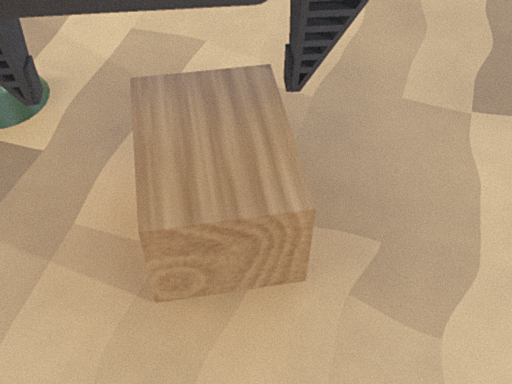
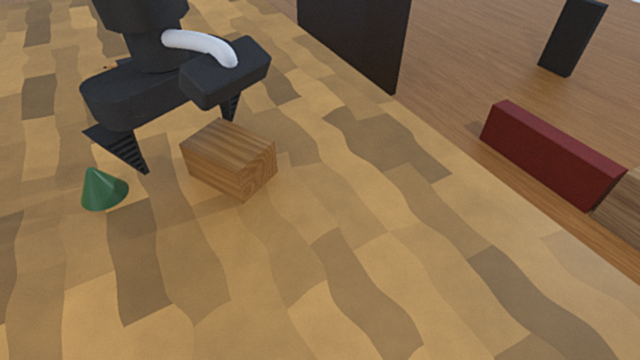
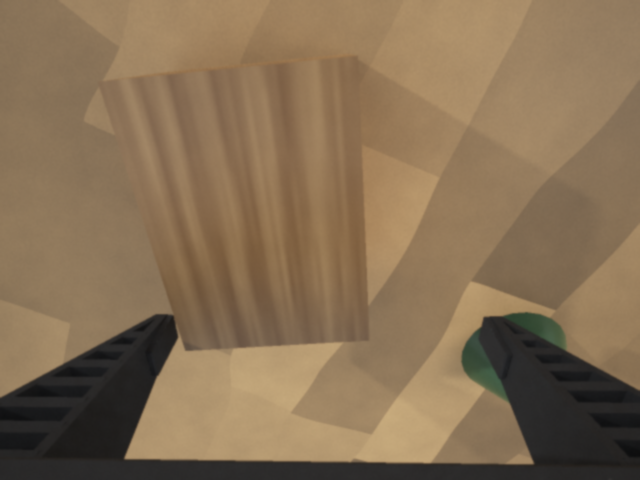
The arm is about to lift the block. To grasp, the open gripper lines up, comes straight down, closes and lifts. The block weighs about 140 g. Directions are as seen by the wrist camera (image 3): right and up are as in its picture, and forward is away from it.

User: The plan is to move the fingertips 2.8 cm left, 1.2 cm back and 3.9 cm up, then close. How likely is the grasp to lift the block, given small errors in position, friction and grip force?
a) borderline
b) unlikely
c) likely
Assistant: c
